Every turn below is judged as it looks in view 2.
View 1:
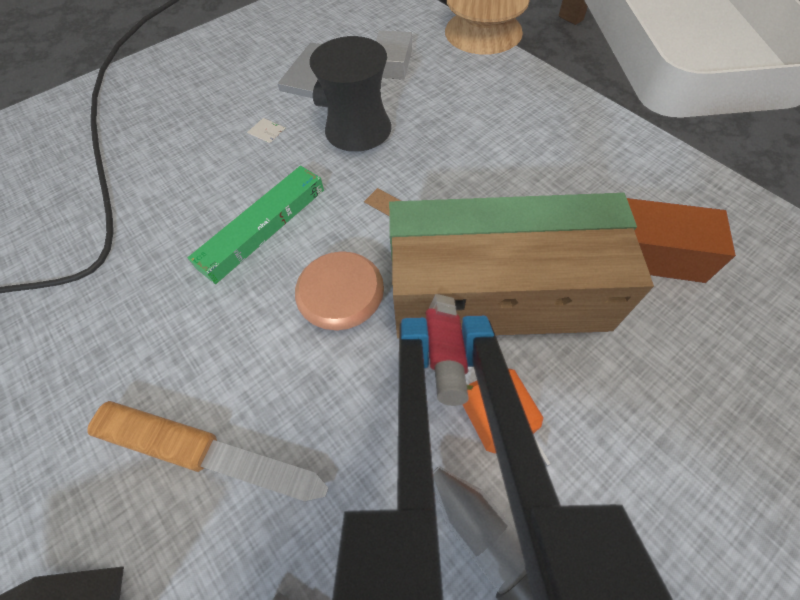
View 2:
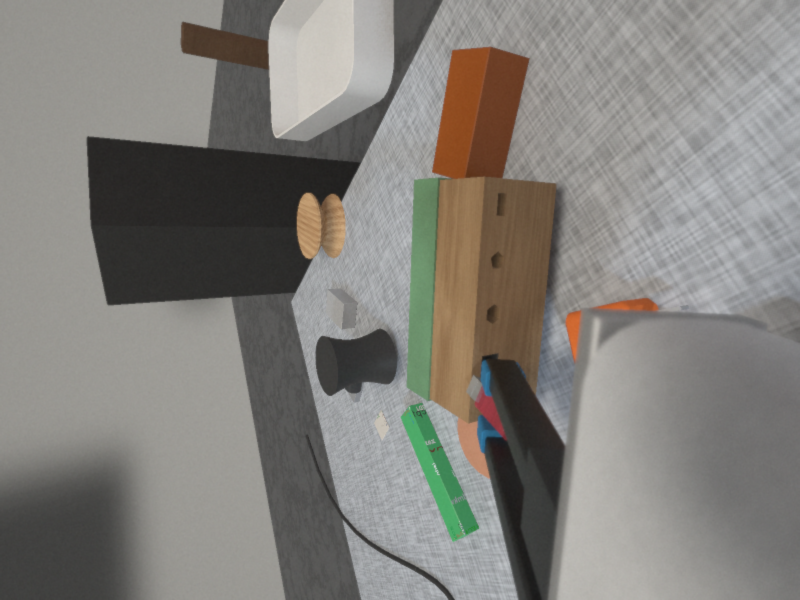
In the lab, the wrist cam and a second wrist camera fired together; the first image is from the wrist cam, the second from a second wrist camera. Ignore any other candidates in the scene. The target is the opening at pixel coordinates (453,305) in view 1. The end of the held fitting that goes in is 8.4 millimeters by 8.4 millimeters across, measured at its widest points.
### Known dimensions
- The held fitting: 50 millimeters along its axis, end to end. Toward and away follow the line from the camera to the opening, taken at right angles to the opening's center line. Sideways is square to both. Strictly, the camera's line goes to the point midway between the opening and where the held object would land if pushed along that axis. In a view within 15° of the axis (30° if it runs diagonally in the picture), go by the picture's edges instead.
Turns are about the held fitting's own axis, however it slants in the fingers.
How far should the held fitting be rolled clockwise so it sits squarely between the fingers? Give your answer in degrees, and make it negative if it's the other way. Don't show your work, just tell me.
-20.6
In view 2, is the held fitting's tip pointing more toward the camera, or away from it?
away
